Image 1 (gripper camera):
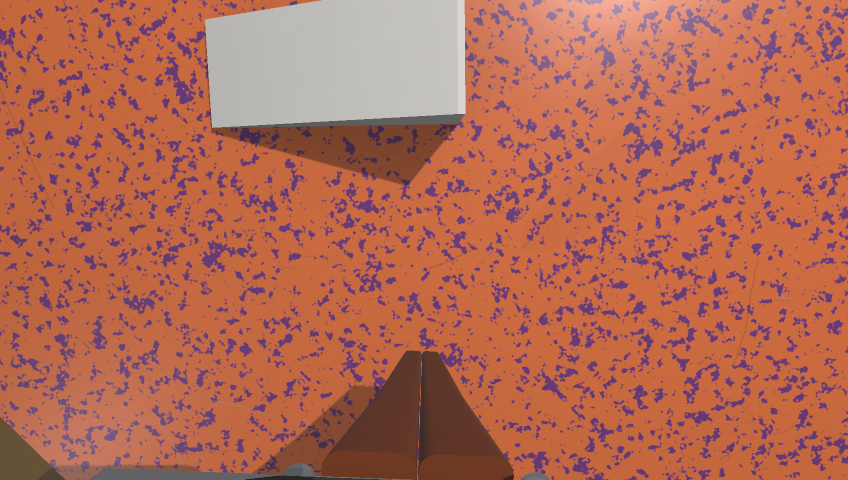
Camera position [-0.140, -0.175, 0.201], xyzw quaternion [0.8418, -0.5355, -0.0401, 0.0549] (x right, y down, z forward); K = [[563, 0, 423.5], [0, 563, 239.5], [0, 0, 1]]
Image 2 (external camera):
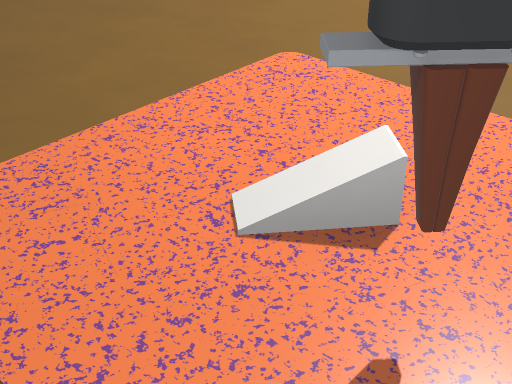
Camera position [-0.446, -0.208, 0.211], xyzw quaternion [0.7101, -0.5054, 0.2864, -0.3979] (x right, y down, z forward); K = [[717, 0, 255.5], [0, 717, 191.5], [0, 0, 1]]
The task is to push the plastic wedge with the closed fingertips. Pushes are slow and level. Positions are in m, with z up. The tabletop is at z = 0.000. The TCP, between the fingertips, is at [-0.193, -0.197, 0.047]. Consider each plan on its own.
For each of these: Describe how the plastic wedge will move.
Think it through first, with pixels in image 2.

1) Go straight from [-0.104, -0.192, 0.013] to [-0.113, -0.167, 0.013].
Center of mass: [336, 187]
Path: [432, 189] to [384, 189]
Looking along the push, its line passes 0.001 m left of the center of mass.
That leaves almost no lever to turn it.
Answer: It slides along with almost no turn.

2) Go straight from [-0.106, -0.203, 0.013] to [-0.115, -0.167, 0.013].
Center of mass: [336, 187]
Path: [453, 195] to [382, 191]
The line of the push goes through the center of mass.
That leaves almost no lever to turn it.
Answer: It slides along with almost no turn.

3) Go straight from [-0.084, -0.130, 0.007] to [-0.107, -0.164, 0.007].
Center of mass: [336, 187]
Path: [328, 164] to [379, 193]
Looking along the push, its line passes 0.023 m left of the center of mass.
Pushing on the left turns it clockwise.
Answer: It slides, and turns clockwise by about 30° (seen from above).
